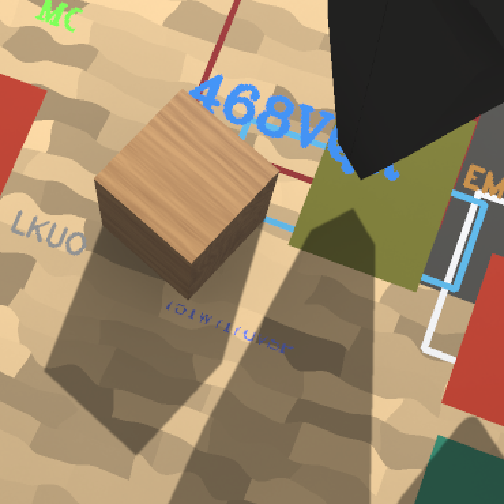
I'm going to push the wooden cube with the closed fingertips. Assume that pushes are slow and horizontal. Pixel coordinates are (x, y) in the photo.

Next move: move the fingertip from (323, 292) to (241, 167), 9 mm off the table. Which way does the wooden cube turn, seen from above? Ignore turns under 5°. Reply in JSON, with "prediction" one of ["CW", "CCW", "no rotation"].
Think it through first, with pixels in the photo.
In the photo, it goes mostly up.
The center of mass is at (185, 199). Projected to the push's height, it's at (184, 211).
The push's line passes right of the center of mass.
Pushing up, right of the center of mass, turns it counterclockwise.
Answer: {"prediction": "CCW"}
